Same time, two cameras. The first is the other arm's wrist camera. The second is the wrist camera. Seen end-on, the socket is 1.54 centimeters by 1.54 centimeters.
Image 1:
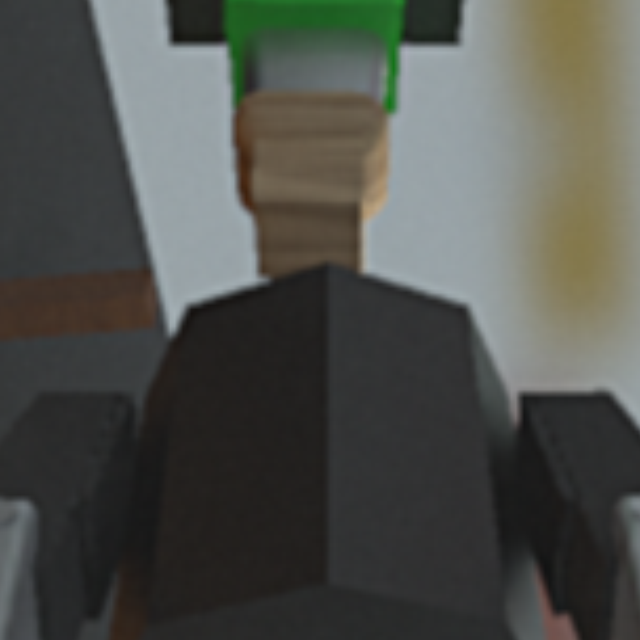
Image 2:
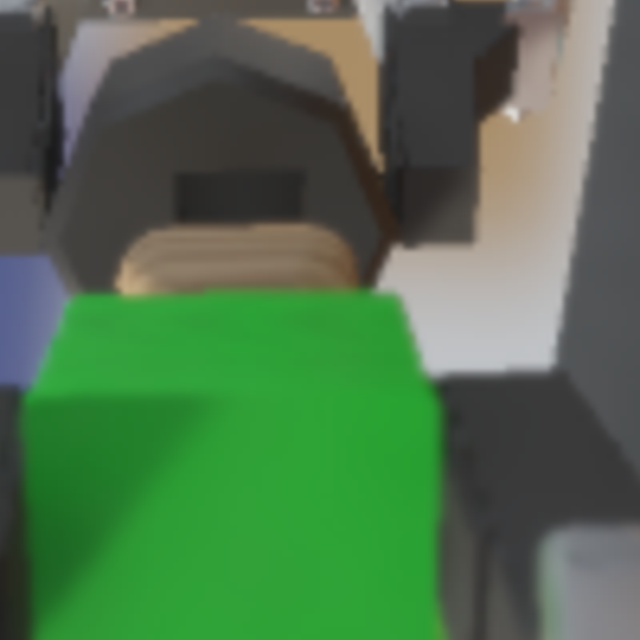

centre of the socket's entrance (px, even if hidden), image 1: (306, 380)
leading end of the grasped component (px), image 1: (309, 241)
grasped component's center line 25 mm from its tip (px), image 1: (312, 128)
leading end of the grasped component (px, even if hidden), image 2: (241, 293)
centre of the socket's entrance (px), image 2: (242, 233)
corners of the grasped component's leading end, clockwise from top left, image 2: (172, 228), (307, 226), (308, 356), (176, 358)
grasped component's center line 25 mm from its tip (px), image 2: (239, 359)
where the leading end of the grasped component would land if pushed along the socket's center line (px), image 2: (241, 233)
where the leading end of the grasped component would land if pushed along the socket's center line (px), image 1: (307, 380)
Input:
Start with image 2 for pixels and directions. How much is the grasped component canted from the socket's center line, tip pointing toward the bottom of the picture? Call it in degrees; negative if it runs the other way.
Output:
2
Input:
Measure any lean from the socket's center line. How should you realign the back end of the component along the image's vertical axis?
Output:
Tilt it down
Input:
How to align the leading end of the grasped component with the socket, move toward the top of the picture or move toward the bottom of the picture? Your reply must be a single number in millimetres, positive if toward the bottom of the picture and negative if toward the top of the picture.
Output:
0
